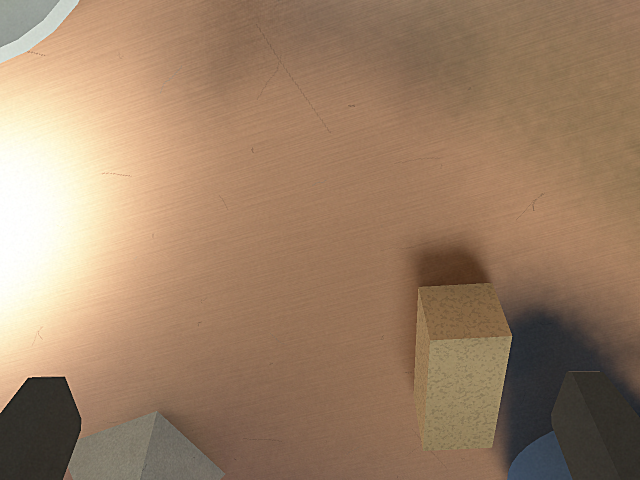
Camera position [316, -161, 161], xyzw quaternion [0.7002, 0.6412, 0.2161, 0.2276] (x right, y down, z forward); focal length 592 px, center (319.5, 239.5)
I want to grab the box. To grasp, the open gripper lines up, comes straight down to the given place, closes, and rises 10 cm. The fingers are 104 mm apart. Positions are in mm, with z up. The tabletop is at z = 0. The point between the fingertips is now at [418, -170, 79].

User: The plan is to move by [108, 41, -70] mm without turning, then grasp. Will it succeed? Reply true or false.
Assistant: true

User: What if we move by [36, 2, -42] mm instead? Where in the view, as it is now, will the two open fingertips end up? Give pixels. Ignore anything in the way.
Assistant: [163, 361] and [502, 358]

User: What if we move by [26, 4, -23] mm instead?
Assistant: [146, 391] and [529, 387]
